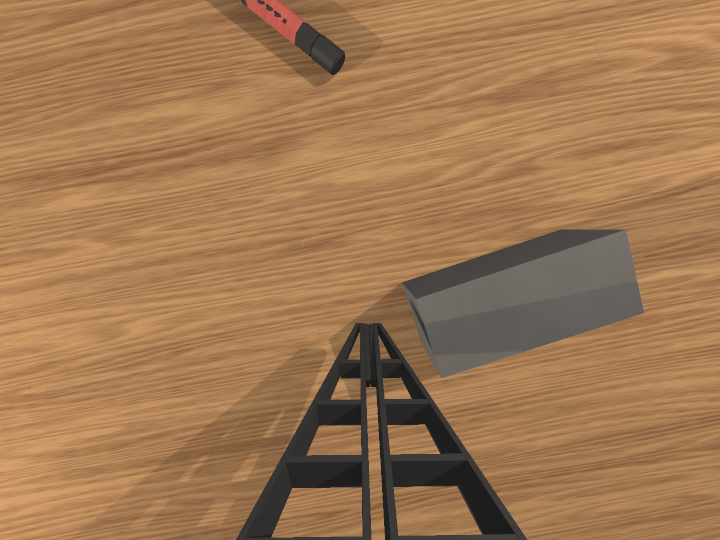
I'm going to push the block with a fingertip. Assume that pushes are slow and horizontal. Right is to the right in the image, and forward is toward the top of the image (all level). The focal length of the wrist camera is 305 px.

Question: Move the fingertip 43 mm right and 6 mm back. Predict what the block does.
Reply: It slides, and turns counterclockwise by about 15° (seen from above).
